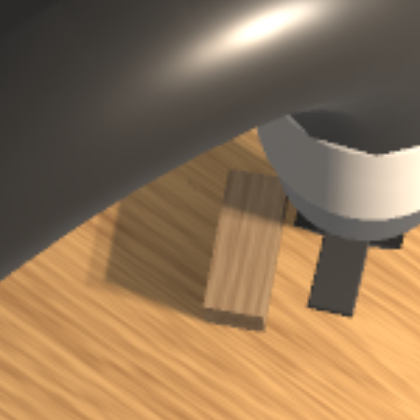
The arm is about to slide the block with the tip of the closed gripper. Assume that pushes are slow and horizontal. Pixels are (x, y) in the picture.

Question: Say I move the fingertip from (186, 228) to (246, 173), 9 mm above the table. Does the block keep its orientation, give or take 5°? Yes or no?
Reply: No
